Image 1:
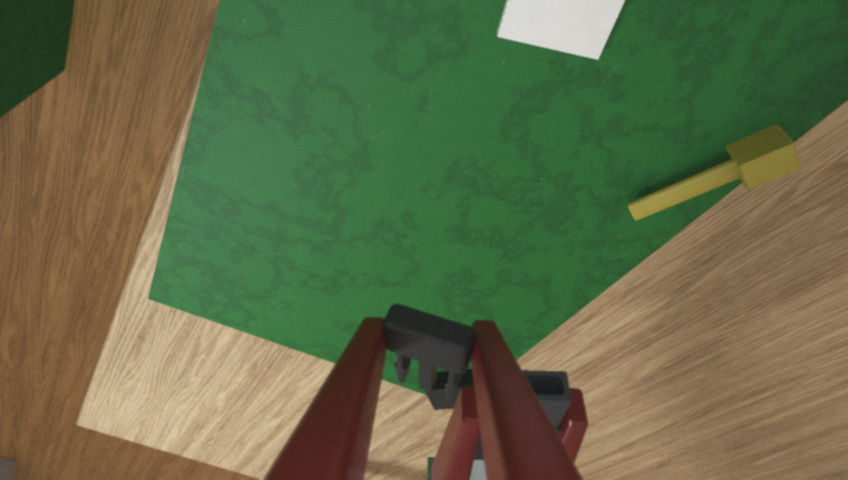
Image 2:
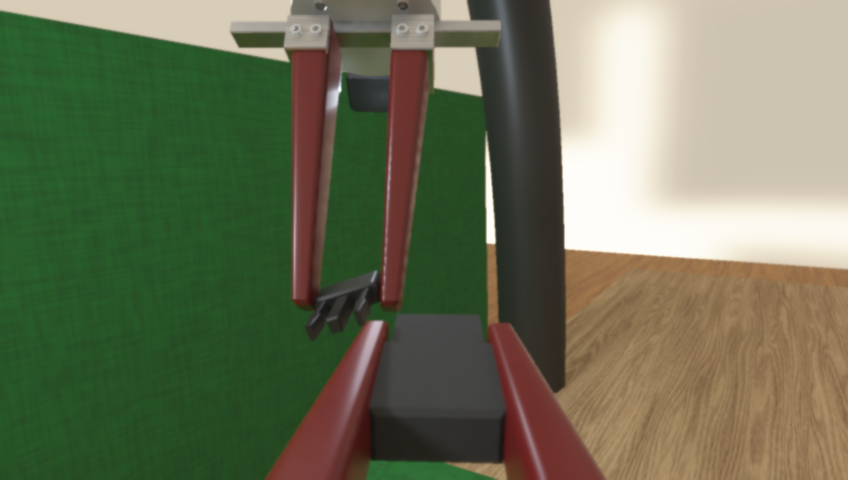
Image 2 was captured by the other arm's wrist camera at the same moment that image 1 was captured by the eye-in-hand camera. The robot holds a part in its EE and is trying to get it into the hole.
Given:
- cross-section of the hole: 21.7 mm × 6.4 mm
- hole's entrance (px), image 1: [529, 384]
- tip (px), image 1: [427, 383]
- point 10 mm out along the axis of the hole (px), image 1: [534, 370]
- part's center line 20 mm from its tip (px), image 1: [428, 352]
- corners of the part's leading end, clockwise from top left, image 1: [403, 367], [457, 385], [452, 400], [397, 381]
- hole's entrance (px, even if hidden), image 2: [438, 329]
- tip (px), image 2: [334, 325]
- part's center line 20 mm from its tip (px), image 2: [346, 302]
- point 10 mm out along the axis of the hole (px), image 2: [438, 316]
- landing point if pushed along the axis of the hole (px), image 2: [334, 326]
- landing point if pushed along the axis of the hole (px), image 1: [427, 383]

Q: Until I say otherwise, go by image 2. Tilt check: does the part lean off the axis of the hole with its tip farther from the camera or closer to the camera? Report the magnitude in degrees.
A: 0.0°

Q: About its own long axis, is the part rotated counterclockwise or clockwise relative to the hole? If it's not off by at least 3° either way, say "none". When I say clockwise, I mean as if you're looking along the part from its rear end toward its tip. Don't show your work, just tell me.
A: clockwise

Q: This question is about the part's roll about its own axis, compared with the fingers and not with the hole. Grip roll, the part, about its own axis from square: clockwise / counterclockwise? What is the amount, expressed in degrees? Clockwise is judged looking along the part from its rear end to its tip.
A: 18.7° clockwise
